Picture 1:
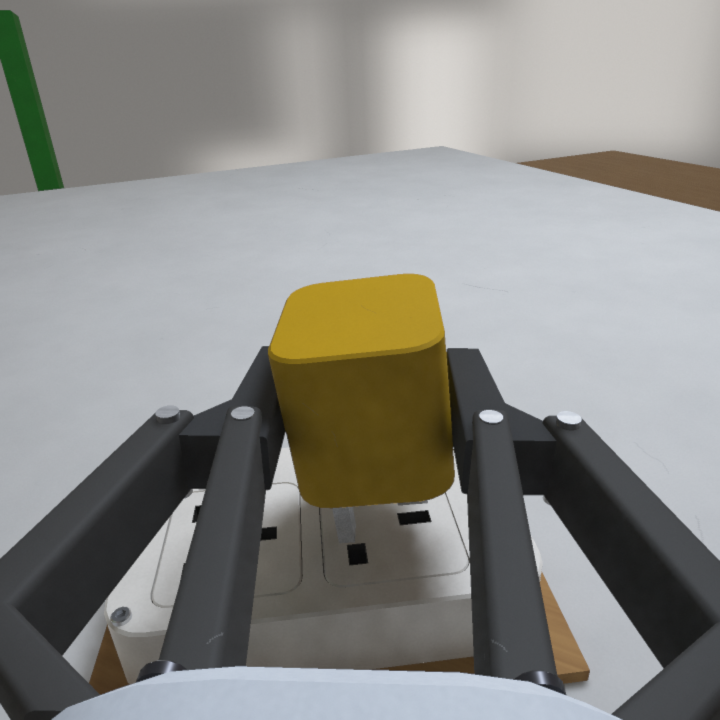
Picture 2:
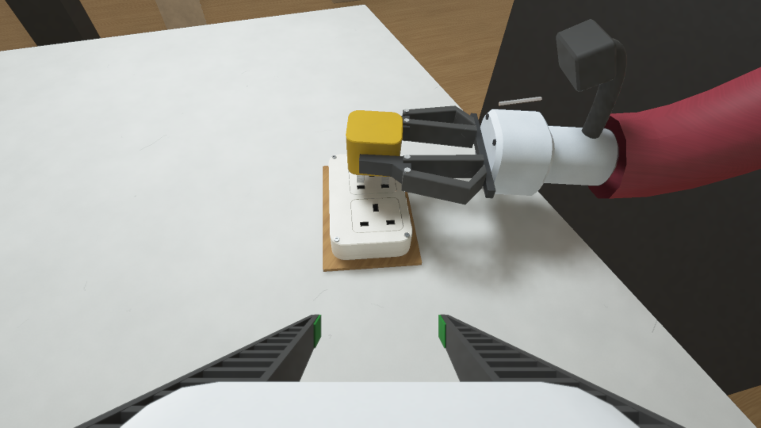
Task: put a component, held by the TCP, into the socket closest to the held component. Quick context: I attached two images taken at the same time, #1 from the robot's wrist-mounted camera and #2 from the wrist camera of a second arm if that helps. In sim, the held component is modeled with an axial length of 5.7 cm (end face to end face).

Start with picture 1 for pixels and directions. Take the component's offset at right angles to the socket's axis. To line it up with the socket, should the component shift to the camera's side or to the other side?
the other side

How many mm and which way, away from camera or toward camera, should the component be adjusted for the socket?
1.0 mm away from the camera.

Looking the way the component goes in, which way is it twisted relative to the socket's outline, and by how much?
Clockwise, 8°

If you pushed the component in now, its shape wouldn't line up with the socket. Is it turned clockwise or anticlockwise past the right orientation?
It's turned clockwise past it.

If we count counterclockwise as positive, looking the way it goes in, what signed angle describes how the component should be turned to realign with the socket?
8°

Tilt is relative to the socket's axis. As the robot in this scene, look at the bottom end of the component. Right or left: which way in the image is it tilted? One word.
right
